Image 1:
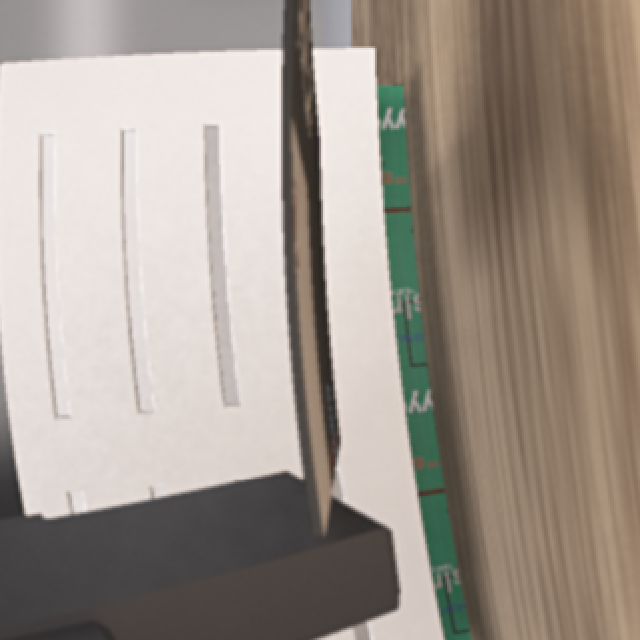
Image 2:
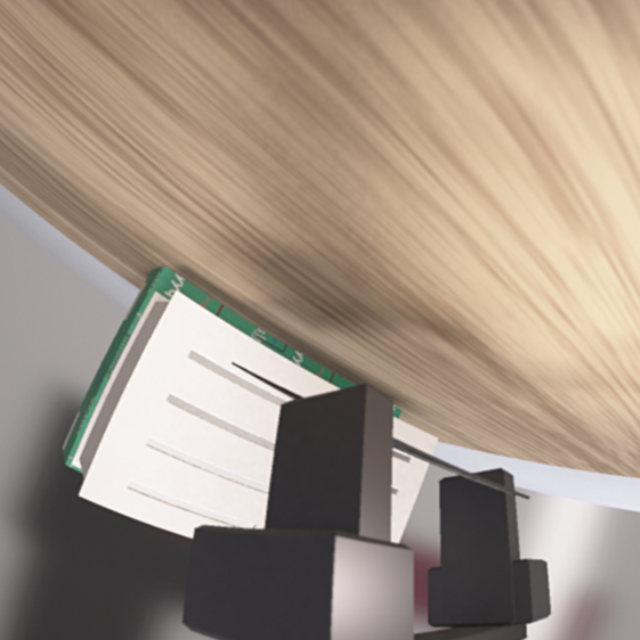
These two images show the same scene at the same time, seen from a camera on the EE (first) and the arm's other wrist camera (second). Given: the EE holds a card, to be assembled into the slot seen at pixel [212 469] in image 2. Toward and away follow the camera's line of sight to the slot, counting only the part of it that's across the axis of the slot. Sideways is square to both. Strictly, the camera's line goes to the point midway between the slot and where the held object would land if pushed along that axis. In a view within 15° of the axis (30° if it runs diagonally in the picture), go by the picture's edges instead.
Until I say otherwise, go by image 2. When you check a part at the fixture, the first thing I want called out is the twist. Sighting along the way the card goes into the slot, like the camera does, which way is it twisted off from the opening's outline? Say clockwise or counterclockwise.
clockwise
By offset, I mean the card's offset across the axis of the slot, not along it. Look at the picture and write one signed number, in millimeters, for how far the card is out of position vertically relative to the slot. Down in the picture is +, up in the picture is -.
-39.2 mm
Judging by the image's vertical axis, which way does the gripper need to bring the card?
Down
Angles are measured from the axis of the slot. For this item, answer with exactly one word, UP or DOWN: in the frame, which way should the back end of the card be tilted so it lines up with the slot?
UP
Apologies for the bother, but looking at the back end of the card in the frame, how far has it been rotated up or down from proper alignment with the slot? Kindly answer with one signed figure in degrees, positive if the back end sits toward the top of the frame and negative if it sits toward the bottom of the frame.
-5°
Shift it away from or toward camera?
Toward
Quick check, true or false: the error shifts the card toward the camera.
False
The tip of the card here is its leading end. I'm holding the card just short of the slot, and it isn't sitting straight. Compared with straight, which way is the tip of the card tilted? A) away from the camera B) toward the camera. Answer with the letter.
A
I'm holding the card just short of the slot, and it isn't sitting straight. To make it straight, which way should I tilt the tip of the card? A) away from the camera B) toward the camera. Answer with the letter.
B
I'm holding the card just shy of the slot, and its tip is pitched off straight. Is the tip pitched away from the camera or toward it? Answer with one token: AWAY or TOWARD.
AWAY
